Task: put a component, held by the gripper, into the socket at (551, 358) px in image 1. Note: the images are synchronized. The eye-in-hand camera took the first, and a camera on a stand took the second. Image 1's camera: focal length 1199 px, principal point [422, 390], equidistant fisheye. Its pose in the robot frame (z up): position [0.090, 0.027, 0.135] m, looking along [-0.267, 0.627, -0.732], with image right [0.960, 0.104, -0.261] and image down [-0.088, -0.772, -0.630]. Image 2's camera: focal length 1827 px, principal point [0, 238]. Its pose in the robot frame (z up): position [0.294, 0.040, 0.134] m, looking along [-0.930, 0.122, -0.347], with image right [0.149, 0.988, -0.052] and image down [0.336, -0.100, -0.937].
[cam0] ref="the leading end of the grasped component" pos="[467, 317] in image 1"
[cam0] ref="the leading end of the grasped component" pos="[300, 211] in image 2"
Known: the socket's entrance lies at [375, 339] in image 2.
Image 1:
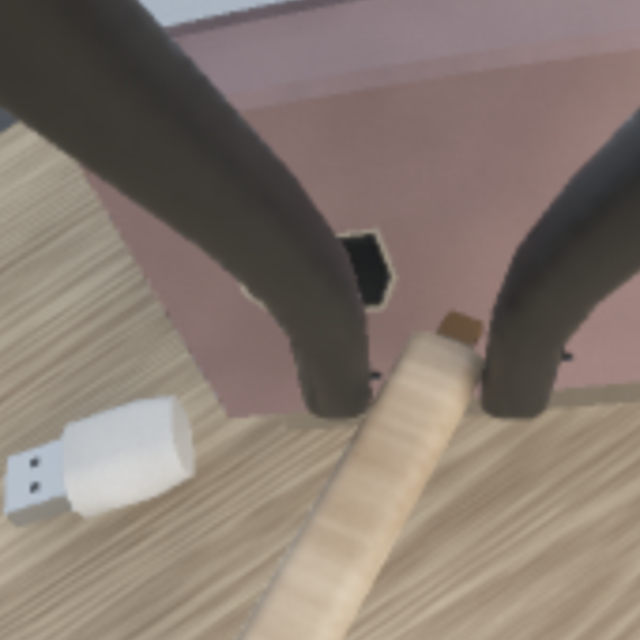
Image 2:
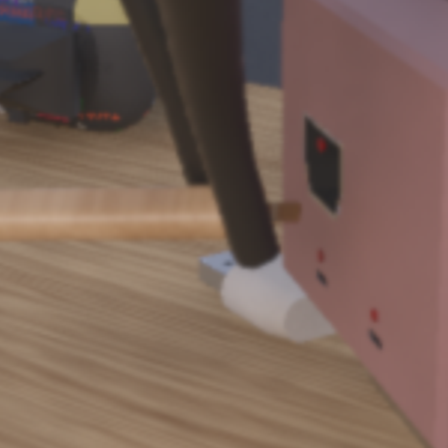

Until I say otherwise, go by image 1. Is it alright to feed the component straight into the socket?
No. Swing the component's tail end 20° to the right and 8° nearer to the camera, pivoting on its tip. Turn it 16° anticlockwise, as seen from its tail end. Move the component 0.0097 m to the right and 0.0163 m further from the camera. Then guide it straight in.
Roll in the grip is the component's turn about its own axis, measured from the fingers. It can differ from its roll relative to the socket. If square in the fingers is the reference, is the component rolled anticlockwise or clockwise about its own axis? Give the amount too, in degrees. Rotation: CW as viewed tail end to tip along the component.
Can't tell exactly from this view: somewhere between 16° clockwise and 12° anticlockwise. A closer look or another angle would help.
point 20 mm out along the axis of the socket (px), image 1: [544, 495]
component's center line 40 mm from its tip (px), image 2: [20, 214]
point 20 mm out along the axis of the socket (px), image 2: [237, 354]
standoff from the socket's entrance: 0.0093 m
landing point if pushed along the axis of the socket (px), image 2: [364, 205]
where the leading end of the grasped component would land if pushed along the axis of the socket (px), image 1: [474, 256]
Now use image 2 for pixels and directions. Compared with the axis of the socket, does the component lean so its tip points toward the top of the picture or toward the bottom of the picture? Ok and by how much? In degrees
down, 6°
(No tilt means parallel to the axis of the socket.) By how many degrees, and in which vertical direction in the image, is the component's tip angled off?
6° down
